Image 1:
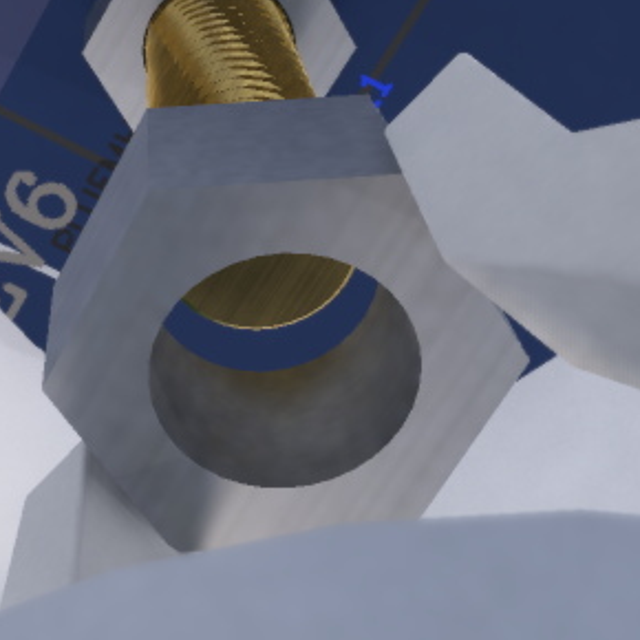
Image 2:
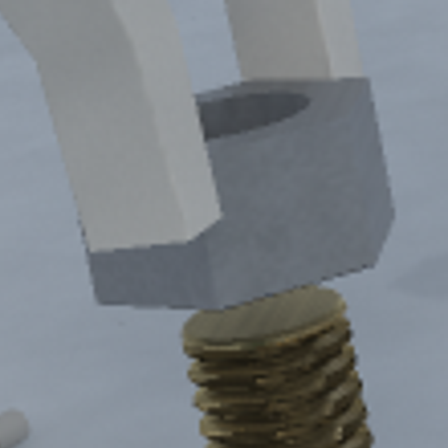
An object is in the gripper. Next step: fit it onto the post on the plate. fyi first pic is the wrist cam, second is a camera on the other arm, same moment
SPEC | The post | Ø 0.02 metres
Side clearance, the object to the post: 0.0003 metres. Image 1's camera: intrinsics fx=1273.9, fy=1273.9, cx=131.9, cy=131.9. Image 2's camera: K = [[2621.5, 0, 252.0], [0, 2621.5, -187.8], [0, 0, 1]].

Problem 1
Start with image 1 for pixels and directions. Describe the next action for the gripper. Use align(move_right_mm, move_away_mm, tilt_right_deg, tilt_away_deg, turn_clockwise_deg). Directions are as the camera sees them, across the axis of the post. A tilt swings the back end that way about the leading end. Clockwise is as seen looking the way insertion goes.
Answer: align(0.2, 0.2, 0, 0, 0)
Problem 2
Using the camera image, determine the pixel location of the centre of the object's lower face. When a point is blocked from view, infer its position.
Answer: [263, 270]
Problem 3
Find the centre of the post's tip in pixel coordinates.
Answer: [259, 241]
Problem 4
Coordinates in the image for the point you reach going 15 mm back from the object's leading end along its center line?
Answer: [281, 361]
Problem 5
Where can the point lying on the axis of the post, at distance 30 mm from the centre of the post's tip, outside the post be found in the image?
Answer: [299, 431]
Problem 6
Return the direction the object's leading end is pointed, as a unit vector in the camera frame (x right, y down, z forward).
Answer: [0.00, -0.37, 0.93]
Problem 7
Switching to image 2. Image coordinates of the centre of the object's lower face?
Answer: [249, 261]
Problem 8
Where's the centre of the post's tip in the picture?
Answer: [261, 311]
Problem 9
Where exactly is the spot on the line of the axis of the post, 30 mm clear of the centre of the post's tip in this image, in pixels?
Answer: [211, 57]
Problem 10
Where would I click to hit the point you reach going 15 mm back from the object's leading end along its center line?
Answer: [224, 134]
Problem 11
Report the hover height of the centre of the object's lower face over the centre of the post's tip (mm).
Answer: 6 mm
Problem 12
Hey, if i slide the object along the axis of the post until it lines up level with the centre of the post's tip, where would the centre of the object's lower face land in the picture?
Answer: [259, 311]
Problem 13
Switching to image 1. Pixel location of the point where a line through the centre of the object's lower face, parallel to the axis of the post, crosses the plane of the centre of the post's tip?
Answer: [256, 240]
